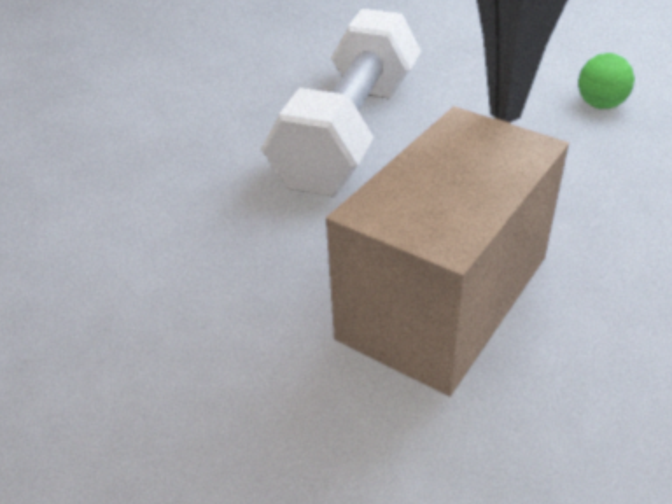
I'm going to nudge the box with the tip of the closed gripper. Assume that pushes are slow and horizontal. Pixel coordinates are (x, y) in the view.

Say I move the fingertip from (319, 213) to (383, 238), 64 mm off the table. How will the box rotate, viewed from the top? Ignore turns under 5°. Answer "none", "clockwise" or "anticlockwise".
anticlockwise
